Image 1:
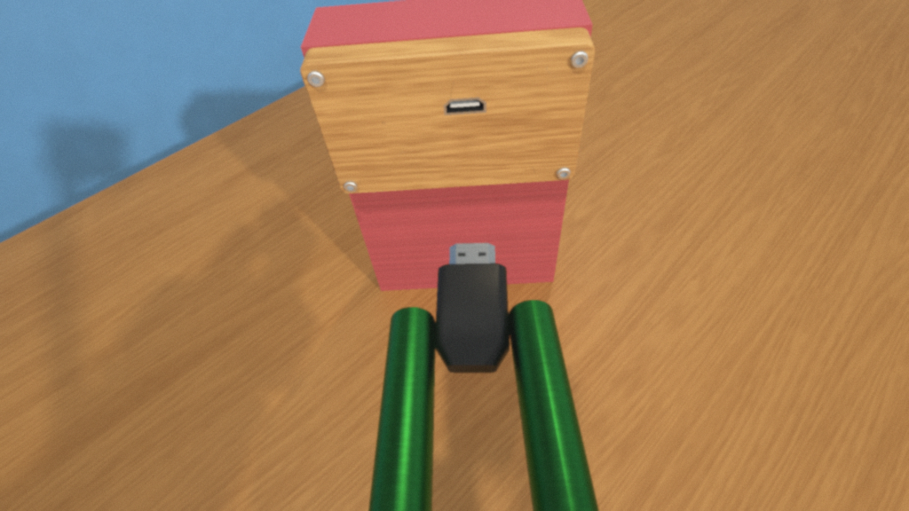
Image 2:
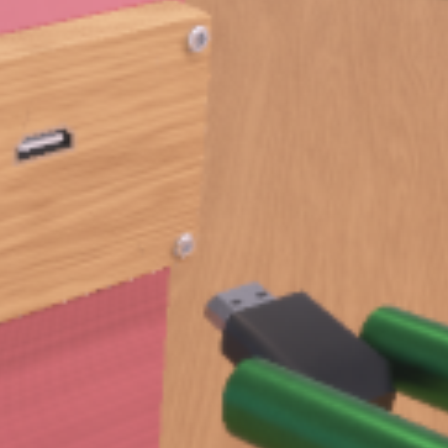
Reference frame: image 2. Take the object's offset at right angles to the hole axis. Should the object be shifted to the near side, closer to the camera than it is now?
Yes
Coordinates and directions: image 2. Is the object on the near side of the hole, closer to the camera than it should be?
No
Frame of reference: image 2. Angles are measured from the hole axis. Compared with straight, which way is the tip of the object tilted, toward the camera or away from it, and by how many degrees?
Toward the camera, 3°
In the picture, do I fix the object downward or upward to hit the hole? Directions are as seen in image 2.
Fix it upward in the picture.
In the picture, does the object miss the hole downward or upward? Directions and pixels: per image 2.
It misses downward in the picture.
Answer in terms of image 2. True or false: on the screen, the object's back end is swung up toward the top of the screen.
False
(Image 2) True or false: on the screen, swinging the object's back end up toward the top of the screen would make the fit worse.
False
